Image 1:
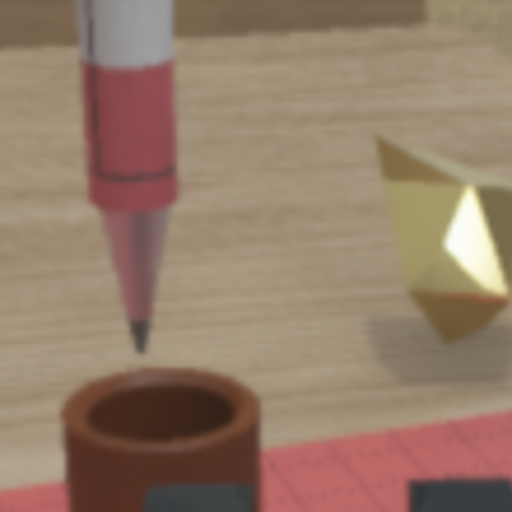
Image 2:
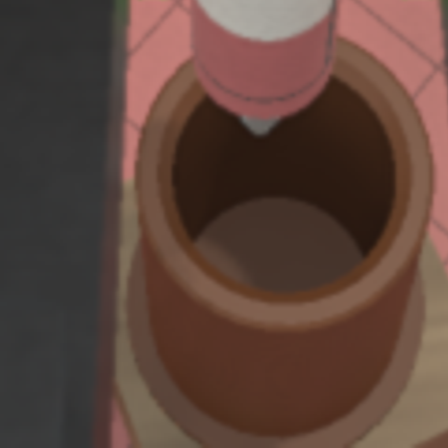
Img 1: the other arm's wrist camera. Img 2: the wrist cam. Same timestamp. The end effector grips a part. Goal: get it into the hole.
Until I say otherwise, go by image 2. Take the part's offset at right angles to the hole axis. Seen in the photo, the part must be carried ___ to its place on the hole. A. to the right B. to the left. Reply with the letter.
A
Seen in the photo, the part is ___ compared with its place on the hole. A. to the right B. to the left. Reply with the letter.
B
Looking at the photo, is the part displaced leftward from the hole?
Yes
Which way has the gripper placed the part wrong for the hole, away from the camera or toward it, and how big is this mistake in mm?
Away from the camera, 1 mm.
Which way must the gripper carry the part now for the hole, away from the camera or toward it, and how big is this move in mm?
Toward the camera, 1 mm.
